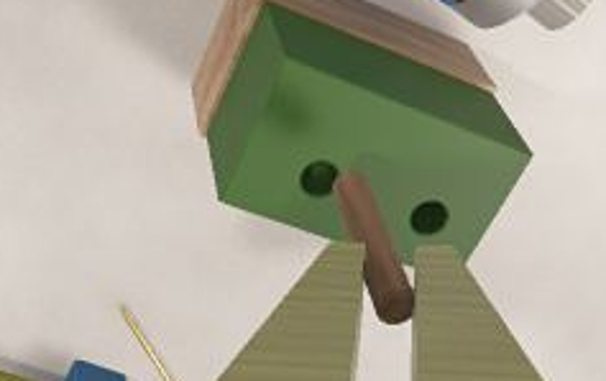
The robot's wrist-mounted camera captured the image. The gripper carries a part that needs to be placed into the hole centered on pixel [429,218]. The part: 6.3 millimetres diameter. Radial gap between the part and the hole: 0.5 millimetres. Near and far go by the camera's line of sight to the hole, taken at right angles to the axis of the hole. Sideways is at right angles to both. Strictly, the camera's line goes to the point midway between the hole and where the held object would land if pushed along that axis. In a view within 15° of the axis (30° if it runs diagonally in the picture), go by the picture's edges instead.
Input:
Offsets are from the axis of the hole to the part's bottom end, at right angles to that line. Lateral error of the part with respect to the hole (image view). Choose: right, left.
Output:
Left

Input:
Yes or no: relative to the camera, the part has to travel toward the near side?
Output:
No

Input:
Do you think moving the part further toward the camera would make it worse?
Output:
Yes

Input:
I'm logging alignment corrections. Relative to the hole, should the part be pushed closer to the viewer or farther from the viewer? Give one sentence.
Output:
It should be pushed farther from the viewer.
